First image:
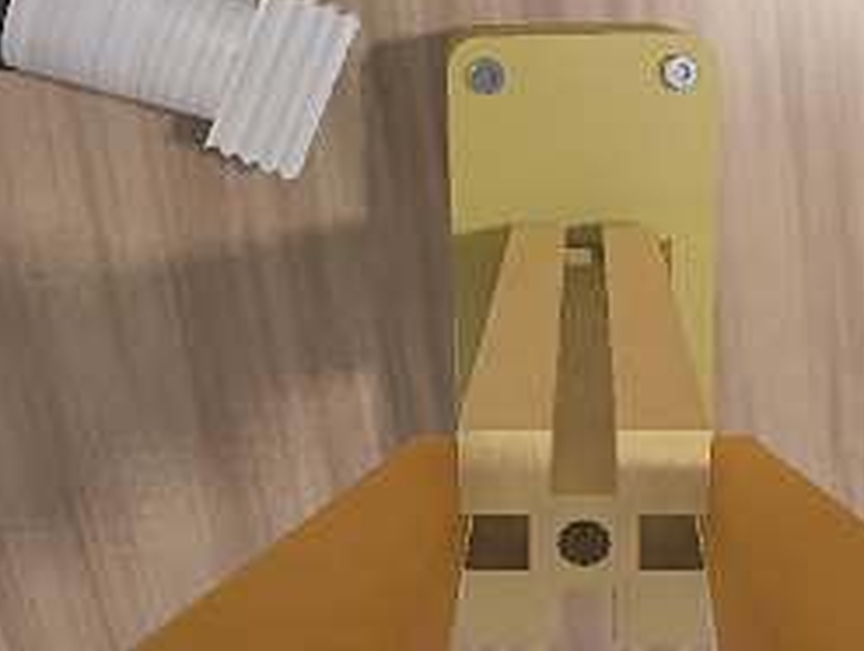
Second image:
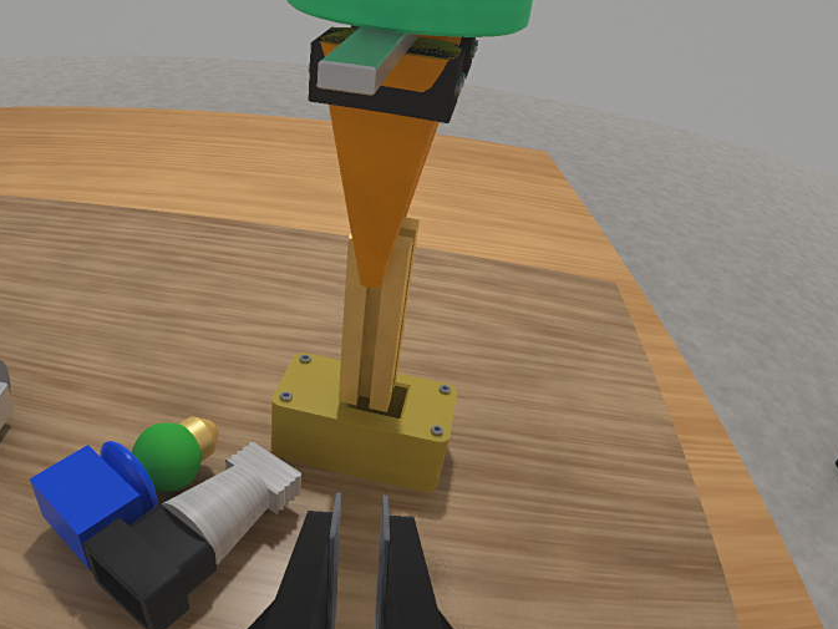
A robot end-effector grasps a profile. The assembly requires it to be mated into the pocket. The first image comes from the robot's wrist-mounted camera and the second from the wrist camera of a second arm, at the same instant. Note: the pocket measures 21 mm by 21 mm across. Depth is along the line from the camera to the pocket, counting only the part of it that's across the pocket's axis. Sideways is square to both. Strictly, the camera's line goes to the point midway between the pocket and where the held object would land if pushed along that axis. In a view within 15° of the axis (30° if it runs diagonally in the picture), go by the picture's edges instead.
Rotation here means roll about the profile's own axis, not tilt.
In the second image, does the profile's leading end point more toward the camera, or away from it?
Away
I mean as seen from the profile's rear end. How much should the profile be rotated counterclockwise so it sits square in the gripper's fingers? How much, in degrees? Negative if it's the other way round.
0
